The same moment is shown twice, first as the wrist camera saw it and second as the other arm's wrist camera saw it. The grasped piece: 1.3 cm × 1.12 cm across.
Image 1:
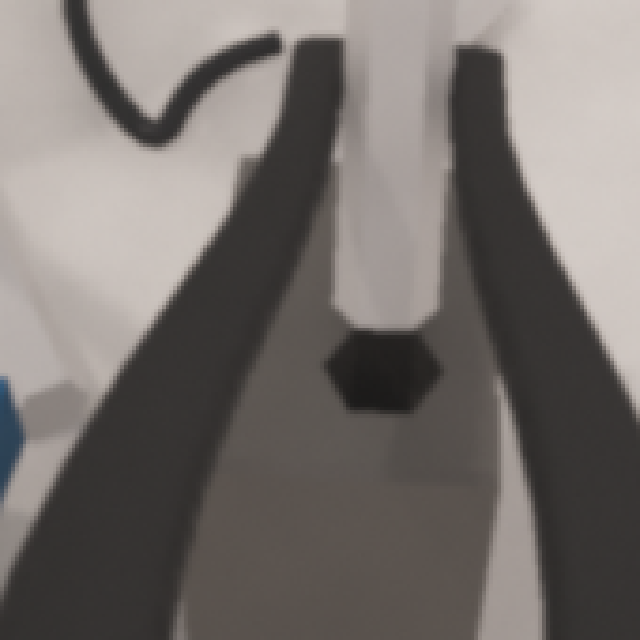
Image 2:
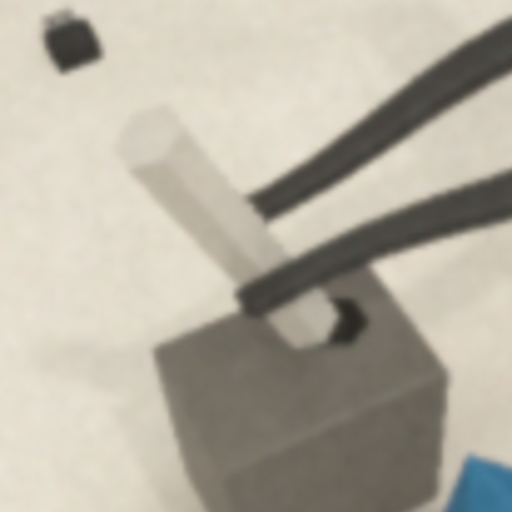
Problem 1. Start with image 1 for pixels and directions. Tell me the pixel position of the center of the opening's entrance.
(383, 368)

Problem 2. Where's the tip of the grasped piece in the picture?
(385, 307)

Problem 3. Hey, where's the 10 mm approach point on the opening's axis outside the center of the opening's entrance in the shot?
(387, 313)

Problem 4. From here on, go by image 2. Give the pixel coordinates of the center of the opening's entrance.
(335, 321)

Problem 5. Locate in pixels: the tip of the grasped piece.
(309, 321)

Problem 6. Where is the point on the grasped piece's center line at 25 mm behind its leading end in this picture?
(261, 266)

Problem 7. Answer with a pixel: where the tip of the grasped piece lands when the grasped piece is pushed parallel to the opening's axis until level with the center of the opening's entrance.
(310, 333)

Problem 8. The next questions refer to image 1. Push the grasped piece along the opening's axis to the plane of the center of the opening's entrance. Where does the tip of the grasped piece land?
(384, 329)

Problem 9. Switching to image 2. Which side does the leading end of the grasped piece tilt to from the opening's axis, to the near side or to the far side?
far side

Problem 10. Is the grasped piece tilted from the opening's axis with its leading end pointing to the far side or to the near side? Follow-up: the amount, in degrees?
10° to the far side

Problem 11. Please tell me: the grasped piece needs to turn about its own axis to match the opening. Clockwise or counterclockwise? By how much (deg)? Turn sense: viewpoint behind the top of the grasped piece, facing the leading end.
1° clockwise

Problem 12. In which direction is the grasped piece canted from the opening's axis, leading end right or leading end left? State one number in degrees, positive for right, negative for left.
19

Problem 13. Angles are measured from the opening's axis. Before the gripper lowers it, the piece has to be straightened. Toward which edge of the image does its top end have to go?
Right

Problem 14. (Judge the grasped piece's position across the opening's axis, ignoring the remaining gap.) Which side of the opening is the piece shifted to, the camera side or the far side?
The camera side, 3 mm.

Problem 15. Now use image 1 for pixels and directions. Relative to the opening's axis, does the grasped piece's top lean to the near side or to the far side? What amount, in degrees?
22° to the far side
